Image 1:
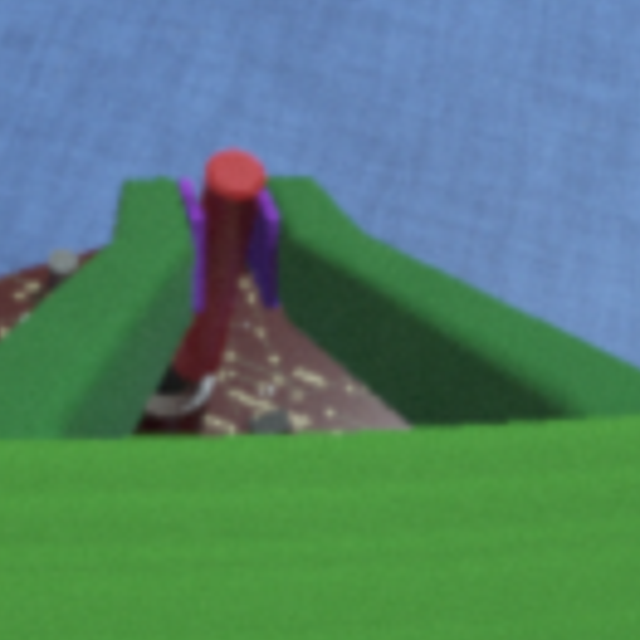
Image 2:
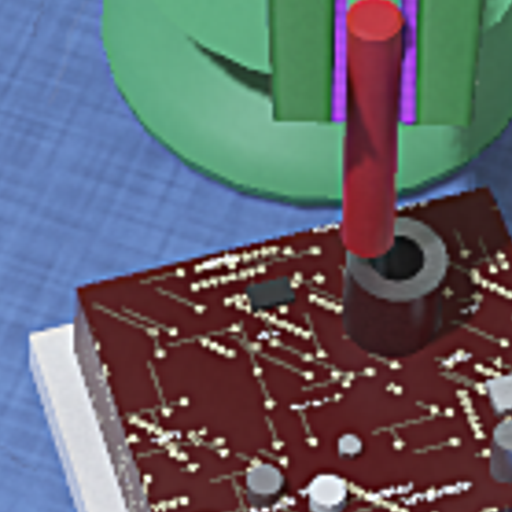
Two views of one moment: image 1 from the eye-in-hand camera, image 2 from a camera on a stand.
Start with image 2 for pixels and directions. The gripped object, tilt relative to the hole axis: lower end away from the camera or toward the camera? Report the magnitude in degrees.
0 degrees
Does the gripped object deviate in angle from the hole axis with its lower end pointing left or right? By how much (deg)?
right, 2 degrees
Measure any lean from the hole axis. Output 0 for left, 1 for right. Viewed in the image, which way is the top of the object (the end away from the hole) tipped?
0
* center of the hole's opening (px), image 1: (165, 373)
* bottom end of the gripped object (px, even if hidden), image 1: (195, 360)
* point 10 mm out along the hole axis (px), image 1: (168, 341)
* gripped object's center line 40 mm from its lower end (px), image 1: (227, 210)
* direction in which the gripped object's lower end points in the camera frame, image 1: [-0.08, 0.59, 0.80]
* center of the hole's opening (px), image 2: (396, 258)
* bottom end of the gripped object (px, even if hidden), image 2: (367, 238)
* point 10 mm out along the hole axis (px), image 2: (401, 215)
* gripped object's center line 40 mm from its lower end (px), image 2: (373, 56)
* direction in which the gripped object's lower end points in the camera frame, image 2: [-0.01, 0.73, 0.69]
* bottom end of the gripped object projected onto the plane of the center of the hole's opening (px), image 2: (366, 256)
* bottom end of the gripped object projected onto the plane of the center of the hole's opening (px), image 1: (194, 374)
